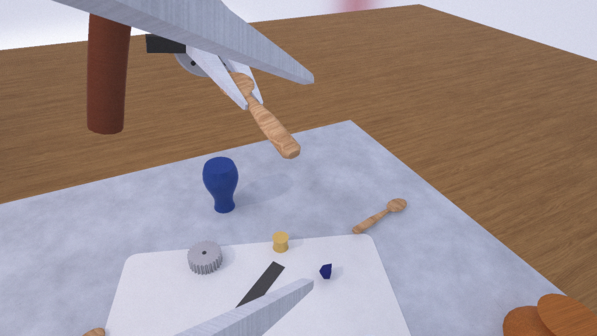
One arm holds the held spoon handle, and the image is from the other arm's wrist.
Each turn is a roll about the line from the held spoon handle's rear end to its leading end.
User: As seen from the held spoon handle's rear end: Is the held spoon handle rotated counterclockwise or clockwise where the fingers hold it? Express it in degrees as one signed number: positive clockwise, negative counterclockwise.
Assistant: 20

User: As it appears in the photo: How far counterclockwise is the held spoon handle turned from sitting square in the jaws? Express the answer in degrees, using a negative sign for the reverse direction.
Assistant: 20

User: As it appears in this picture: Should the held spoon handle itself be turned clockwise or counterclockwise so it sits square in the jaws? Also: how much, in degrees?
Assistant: 20° clockwise
